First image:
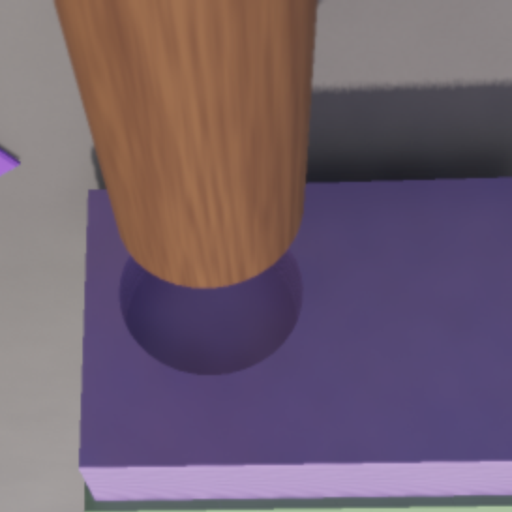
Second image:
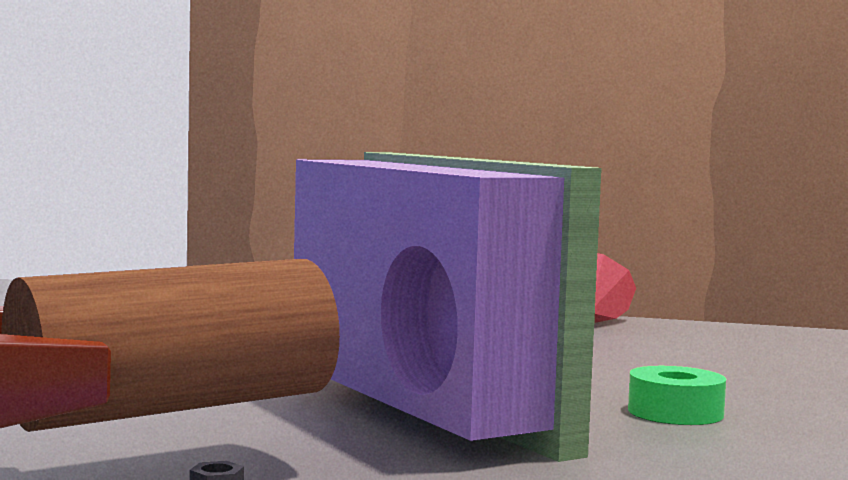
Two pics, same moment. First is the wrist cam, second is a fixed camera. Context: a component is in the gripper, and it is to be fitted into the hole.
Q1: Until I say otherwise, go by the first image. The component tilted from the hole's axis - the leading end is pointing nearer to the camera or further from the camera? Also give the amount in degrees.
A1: 1° nearer

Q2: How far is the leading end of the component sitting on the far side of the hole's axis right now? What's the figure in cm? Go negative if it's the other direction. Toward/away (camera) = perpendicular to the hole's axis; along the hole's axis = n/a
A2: -0.04

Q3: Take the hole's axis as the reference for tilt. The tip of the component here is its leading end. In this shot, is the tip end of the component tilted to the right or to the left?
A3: It's tilted to the right.

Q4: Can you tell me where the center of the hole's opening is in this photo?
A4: [210, 290]

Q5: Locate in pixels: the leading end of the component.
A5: [208, 204]

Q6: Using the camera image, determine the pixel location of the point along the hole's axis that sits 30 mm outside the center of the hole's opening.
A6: [208, 199]

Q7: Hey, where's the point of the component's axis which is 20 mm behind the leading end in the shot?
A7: [199, 119]

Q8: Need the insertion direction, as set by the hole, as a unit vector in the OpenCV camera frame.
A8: [0.05, 0.31, 0.95]

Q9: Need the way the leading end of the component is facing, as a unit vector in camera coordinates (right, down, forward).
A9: [0.09, 0.33, 0.94]

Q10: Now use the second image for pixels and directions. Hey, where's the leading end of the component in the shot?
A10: [305, 325]

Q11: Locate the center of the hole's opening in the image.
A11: [417, 320]

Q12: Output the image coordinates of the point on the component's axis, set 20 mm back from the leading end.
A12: [223, 334]

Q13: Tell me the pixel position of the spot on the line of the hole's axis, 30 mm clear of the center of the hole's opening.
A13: [302, 327]

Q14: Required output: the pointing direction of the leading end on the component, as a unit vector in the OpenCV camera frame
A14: [0.83, -0.05, 0.56]

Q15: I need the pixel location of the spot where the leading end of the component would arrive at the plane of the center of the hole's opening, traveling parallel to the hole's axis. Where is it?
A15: [417, 318]

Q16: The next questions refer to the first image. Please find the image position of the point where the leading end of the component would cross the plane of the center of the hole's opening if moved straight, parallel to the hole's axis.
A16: [210, 292]

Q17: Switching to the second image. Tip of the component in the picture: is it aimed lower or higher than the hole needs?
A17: higher

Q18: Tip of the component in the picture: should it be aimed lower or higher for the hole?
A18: lower
